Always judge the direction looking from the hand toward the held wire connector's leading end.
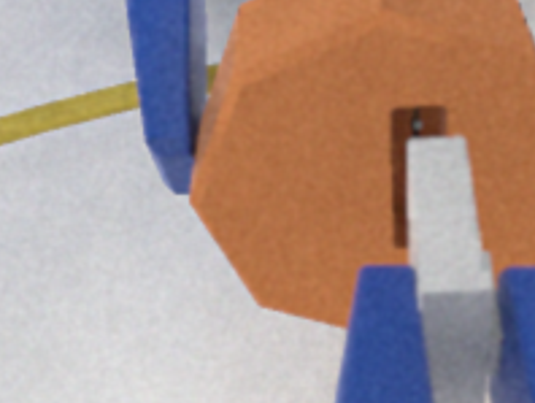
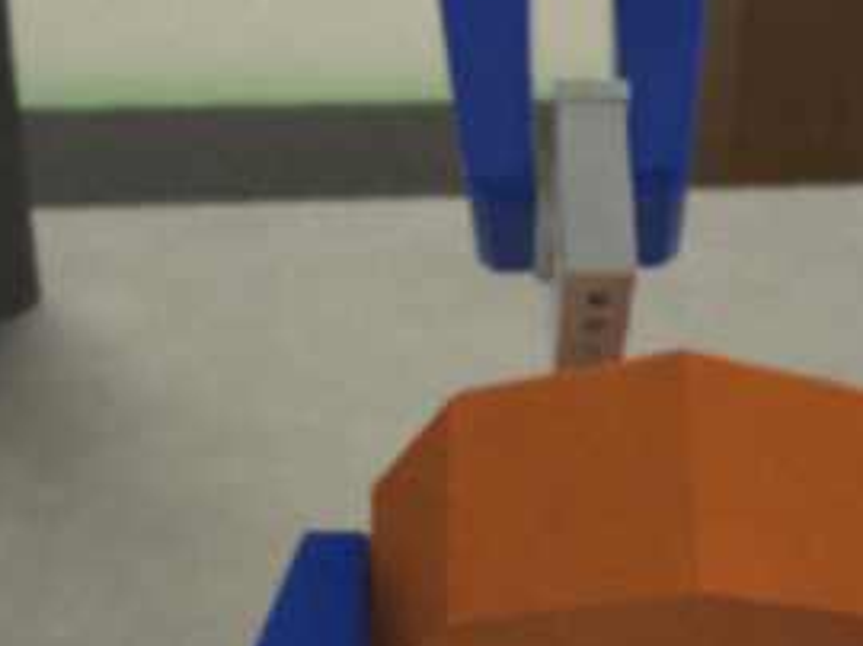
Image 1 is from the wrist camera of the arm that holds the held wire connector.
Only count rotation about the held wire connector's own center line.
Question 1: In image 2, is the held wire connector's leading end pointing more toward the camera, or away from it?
toward
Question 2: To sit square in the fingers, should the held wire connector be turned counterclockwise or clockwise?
clockwise
